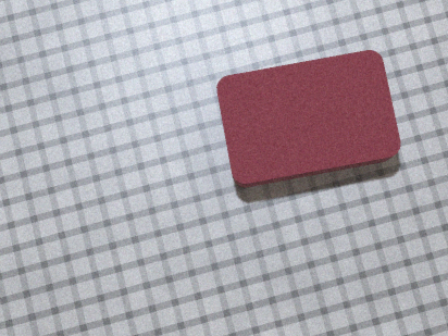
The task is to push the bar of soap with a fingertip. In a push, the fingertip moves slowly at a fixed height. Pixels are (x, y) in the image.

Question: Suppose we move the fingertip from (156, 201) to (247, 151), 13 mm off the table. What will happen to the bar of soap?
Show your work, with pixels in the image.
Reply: In the image, it goes mostly right.
The center of mass is at (306, 119).
The push's line passes through the center of mass.
Pushing right, through the center of mass, slides it with almost no turn.
Answer: It slides along with almost no turn.
